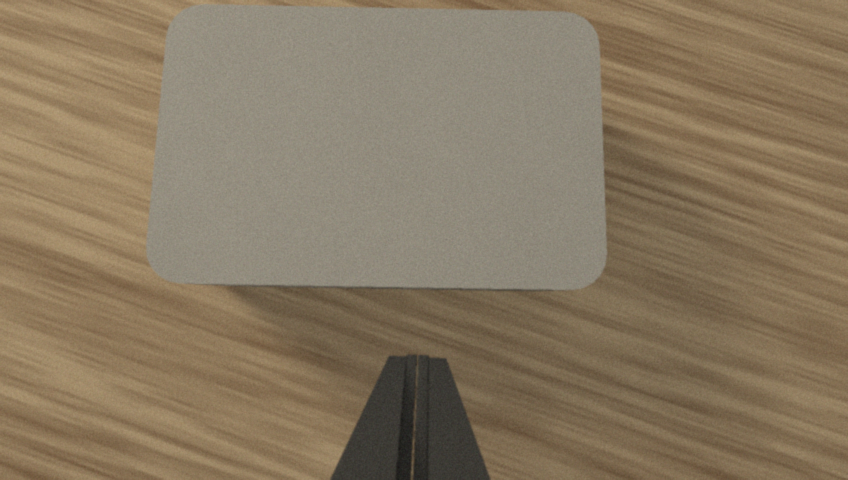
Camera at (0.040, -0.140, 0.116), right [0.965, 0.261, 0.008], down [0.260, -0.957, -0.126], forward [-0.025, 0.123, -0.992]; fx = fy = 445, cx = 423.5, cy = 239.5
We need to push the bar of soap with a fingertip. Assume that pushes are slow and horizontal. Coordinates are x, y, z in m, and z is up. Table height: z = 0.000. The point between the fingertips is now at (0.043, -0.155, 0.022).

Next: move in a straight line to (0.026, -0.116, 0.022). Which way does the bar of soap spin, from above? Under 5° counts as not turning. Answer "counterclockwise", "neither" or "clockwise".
neither

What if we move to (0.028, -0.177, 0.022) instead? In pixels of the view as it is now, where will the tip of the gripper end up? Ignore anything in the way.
(312, 461)
